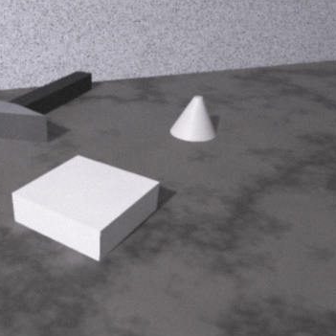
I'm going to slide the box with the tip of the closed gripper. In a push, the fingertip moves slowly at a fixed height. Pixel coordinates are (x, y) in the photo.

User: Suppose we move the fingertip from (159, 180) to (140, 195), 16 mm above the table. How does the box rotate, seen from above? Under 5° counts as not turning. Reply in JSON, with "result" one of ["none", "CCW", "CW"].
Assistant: {"result": "CW"}
